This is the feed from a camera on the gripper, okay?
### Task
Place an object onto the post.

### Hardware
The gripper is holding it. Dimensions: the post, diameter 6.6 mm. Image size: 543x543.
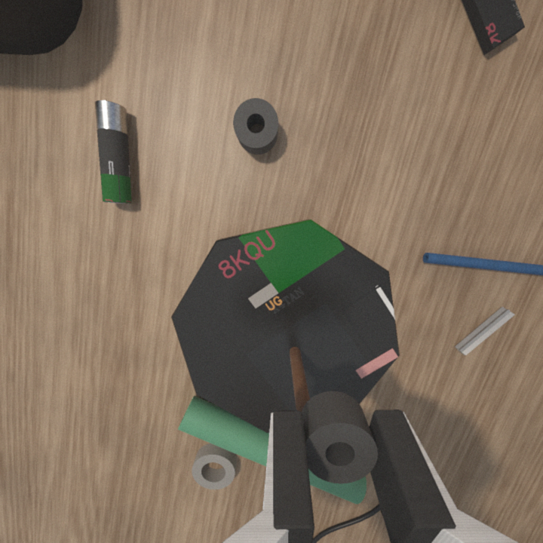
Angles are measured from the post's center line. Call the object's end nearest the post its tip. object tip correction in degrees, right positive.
-3
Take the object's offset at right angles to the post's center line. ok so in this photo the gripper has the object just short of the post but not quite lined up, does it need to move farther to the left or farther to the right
farther to the left
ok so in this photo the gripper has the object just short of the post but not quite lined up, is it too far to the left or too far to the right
too far to the right
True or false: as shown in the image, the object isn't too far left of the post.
True
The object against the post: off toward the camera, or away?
toward the camera
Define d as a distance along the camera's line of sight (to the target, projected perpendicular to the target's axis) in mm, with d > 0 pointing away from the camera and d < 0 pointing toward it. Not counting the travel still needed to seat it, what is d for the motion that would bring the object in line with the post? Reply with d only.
5
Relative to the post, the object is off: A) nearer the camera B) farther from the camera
A
